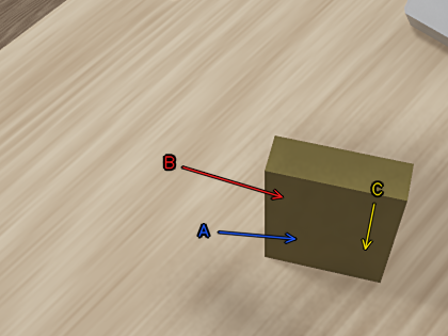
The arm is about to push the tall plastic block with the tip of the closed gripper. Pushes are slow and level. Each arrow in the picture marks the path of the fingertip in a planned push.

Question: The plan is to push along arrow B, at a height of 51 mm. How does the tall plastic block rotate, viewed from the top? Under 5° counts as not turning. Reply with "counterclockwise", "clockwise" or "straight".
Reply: straight
